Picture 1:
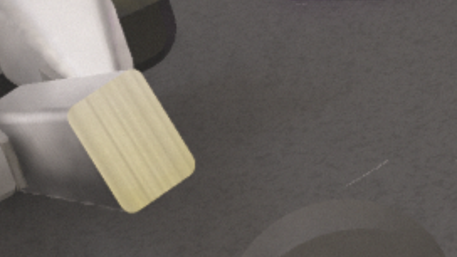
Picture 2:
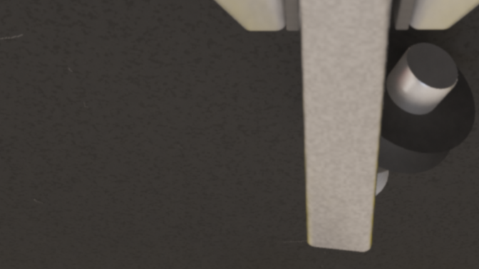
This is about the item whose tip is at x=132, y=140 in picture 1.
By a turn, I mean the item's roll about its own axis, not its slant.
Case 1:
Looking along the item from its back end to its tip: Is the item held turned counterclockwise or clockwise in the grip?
Clockwise

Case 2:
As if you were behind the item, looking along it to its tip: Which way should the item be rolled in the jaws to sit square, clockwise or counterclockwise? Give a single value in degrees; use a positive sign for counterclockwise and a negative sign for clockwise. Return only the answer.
+8

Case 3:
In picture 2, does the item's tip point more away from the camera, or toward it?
Away

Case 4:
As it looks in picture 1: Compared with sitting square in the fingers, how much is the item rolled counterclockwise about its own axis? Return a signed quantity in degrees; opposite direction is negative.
+8

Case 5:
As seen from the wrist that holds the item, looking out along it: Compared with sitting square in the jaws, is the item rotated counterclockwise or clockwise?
Clockwise
